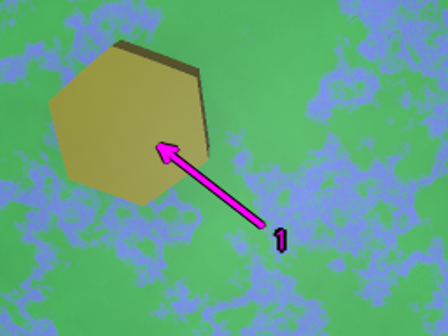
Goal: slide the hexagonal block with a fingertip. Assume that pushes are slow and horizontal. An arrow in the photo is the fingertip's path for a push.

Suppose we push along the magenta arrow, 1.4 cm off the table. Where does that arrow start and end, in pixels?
From (261, 225) to (160, 146)

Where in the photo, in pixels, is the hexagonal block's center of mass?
(131, 123)

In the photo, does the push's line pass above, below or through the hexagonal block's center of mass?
Through it

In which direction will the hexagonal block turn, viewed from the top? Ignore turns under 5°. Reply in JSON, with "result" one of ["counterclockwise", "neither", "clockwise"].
{"result": "neither"}
